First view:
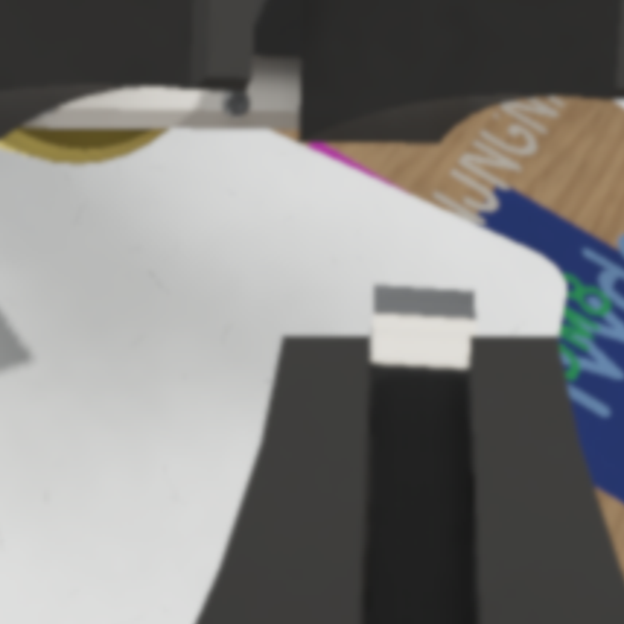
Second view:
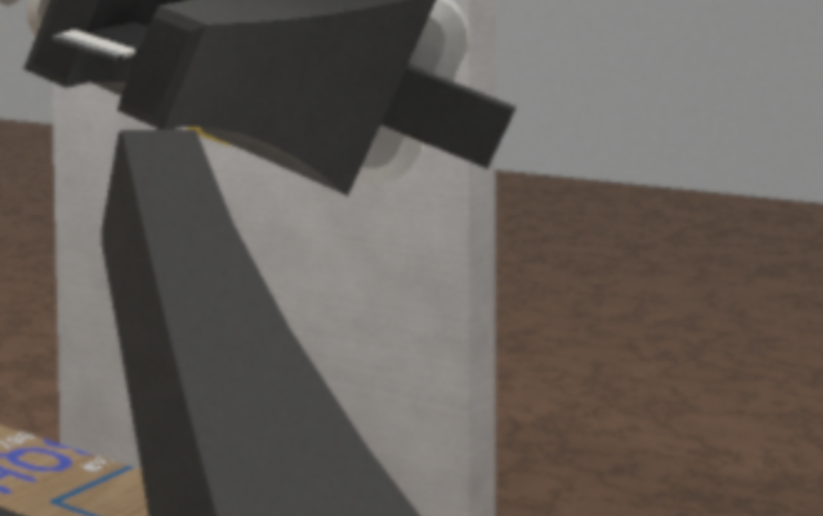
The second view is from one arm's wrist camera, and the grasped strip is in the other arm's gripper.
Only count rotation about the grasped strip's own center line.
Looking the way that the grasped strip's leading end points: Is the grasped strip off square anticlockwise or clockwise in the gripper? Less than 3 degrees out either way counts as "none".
Clockwise

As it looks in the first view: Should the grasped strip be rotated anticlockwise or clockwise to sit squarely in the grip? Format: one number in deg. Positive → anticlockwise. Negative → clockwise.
5

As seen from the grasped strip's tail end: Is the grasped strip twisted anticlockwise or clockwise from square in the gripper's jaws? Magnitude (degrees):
Clockwise, 5 degrees
